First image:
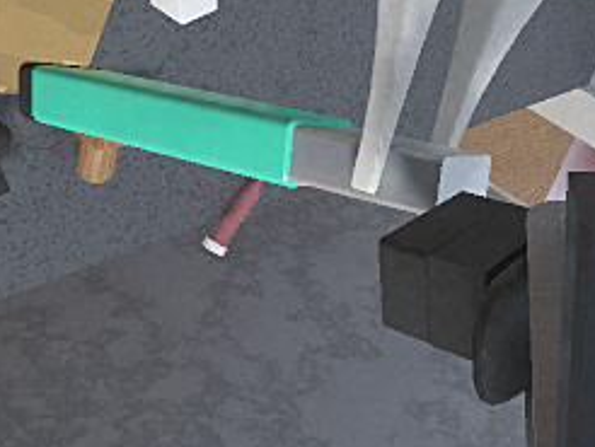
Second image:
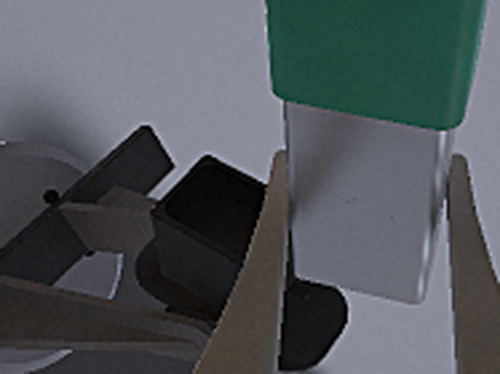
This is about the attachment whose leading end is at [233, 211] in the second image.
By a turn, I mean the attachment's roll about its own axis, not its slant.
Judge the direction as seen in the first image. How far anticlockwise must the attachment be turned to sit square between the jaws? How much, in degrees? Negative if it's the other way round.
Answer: 0
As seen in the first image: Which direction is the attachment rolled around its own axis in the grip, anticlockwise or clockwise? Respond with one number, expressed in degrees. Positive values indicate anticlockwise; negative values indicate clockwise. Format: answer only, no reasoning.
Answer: 0
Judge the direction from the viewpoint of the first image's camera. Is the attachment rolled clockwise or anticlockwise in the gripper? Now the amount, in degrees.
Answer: 0°
